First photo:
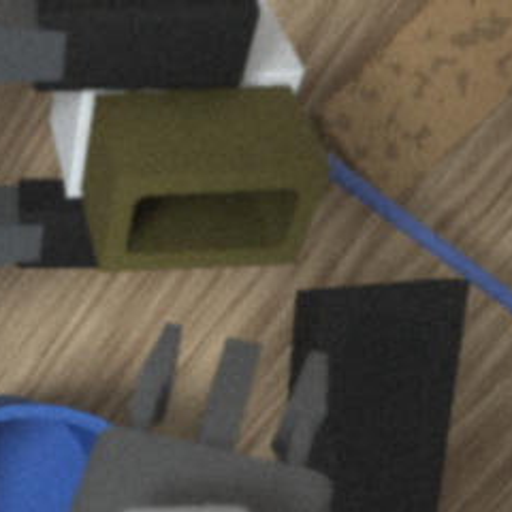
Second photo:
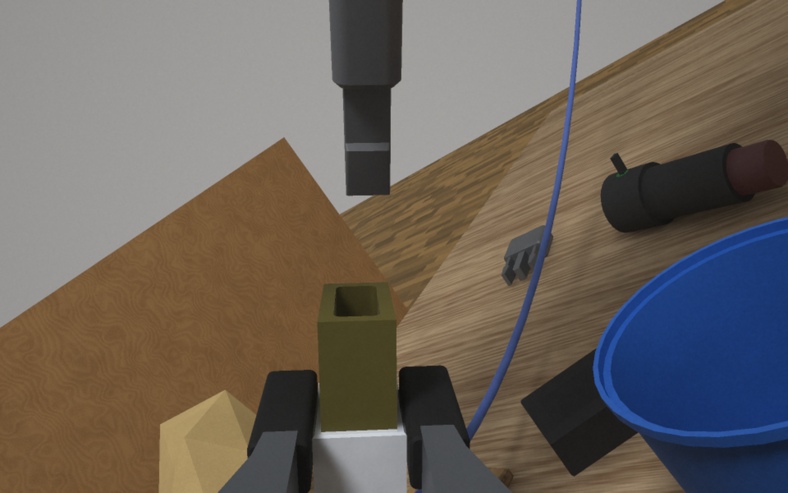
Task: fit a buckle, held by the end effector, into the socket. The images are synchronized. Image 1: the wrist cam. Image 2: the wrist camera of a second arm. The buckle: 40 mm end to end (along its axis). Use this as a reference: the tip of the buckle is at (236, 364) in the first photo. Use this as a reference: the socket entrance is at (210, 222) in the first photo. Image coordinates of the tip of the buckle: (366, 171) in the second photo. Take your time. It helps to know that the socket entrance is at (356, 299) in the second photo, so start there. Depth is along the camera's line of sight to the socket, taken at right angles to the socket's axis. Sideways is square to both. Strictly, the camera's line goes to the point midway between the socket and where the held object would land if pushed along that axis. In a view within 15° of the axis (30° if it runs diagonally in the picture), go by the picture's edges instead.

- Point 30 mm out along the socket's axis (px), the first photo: (268, 380)
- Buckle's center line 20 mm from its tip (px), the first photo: (203, 483)
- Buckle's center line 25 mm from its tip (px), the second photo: (364, 29)
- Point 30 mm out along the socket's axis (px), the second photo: (352, 139)
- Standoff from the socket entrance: 24 mm
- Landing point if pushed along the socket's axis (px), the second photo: (369, 301)
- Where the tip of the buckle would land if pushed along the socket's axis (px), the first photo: (194, 239)

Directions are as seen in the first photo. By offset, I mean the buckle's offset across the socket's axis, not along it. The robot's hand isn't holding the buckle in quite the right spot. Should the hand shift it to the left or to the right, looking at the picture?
It should shift it to the right.

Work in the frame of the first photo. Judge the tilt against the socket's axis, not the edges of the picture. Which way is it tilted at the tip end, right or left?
right

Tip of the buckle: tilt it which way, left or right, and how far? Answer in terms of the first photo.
19° to the left

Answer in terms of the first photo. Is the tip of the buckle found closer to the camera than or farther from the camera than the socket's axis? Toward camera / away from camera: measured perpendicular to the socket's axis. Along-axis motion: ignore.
Farther

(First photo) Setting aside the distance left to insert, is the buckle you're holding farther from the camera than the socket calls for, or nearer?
Farther

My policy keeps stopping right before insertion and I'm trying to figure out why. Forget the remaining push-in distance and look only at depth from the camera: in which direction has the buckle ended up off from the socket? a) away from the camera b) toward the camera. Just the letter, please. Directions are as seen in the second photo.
b

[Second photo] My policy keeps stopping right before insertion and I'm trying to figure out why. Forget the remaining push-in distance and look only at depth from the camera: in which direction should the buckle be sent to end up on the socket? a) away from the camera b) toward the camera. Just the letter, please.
a

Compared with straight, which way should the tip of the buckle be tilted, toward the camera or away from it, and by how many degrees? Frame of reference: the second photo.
Toward the camera, 22°

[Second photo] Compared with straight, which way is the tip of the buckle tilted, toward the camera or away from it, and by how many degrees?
Away from the camera, 22°

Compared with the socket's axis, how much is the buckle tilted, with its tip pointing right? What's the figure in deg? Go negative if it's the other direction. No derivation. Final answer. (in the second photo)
0
